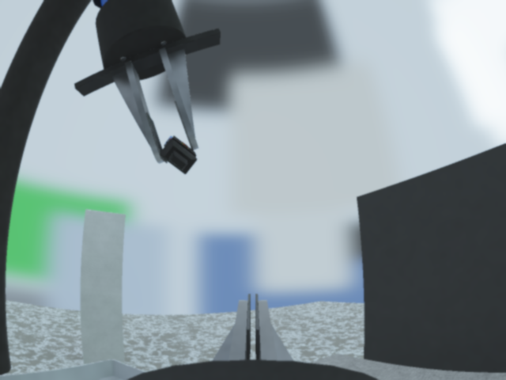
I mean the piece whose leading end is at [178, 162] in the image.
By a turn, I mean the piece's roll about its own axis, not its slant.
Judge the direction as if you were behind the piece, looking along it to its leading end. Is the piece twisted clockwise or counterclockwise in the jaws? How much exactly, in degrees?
31° clockwise
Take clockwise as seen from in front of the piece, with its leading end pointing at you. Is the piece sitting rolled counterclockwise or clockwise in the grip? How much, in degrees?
31° counterclockwise
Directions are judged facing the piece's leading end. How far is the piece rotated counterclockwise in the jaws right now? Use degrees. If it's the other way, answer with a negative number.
31
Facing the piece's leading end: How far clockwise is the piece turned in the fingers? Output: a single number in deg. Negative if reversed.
-31
